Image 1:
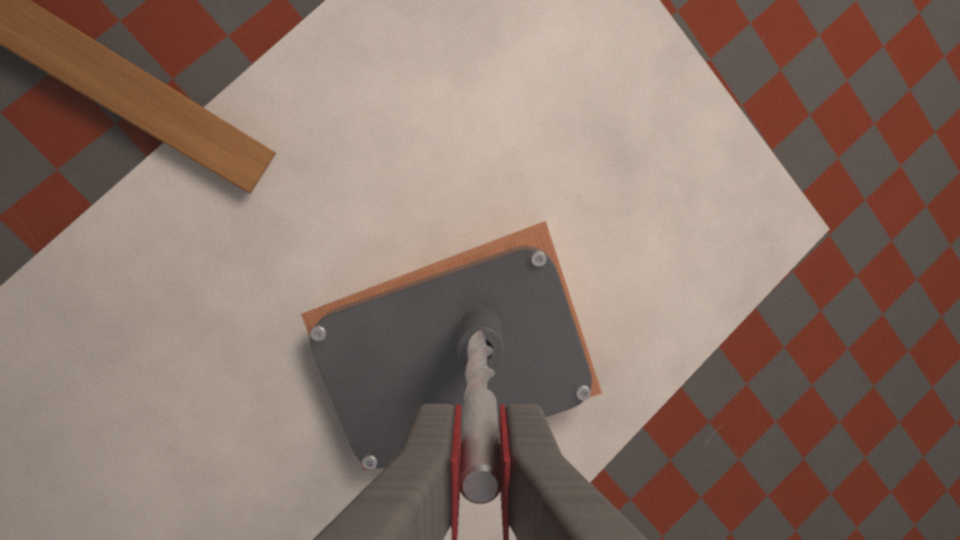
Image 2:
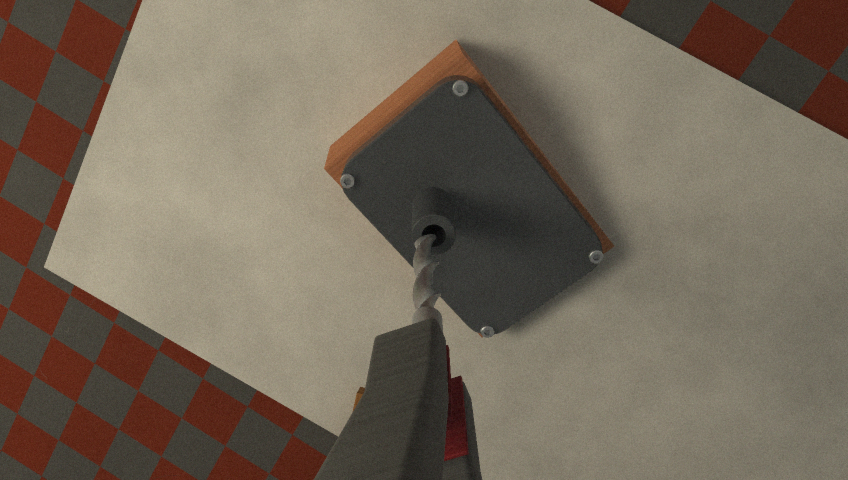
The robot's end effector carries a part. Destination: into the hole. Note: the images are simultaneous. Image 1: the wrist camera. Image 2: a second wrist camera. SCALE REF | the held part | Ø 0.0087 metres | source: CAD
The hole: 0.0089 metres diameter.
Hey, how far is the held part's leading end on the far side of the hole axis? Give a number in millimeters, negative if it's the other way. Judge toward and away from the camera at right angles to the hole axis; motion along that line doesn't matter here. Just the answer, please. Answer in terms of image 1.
-3

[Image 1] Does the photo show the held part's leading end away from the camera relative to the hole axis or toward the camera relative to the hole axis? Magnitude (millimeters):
3 mm toward
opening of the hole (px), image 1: [480, 350]
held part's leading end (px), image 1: [480, 342]
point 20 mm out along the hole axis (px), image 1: [480, 368]
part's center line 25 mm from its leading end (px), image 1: [480, 365]
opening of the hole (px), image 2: [433, 235]
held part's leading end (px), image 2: [425, 240]
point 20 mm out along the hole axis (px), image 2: [434, 259]
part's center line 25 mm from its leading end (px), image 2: [426, 271]
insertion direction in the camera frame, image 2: [0.00, -0.41, 0.91]
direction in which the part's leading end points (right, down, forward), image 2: [-0.01, -0.41, 0.91]
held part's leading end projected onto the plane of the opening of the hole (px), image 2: [425, 238]
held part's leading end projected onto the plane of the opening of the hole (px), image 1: [480, 341]
